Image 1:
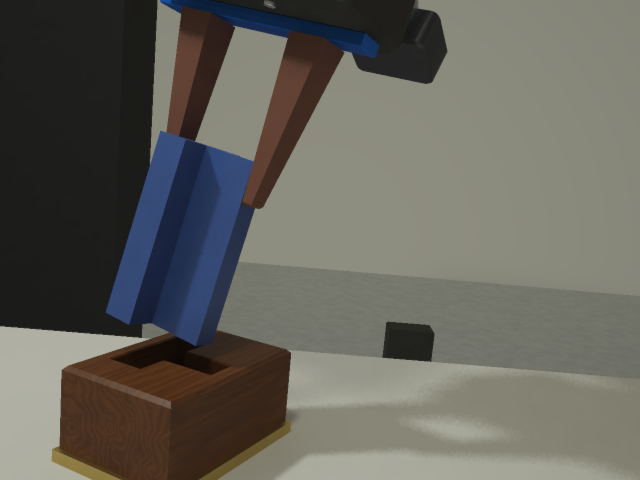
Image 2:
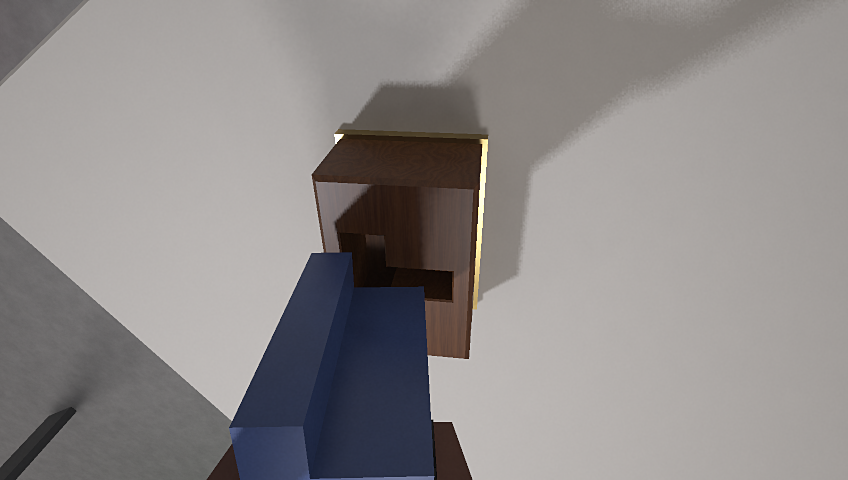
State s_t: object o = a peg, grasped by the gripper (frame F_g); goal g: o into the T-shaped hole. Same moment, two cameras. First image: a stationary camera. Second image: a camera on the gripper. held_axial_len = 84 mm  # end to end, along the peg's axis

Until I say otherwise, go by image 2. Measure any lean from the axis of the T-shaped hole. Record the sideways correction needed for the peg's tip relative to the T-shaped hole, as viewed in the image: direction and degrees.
Right, 5.9°

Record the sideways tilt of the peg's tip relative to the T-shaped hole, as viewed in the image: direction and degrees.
Left, 5.9°

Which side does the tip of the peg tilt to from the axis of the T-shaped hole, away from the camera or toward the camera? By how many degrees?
away, 12.4°

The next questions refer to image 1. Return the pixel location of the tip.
(169, 327)

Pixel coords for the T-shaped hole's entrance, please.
(182, 357)

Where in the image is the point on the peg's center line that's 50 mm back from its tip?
(202, 223)

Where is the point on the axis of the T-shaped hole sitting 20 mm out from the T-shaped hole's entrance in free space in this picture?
(184, 315)

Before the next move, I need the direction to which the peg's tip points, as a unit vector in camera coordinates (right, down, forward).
[-0.31, 0.95, 0.10]

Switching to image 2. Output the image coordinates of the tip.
(370, 300)

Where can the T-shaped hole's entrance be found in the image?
(397, 283)

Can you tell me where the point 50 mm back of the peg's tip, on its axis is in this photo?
(356, 390)

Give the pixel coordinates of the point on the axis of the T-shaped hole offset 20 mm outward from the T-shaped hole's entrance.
(387, 316)

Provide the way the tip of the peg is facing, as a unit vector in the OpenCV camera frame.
[-0.03, -0.39, 0.92]

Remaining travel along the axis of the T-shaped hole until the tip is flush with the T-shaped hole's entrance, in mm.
12.3 mm

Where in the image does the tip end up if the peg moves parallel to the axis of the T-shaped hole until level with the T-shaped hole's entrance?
(377, 281)

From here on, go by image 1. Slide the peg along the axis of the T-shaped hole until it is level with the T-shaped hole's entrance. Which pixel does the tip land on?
(168, 353)
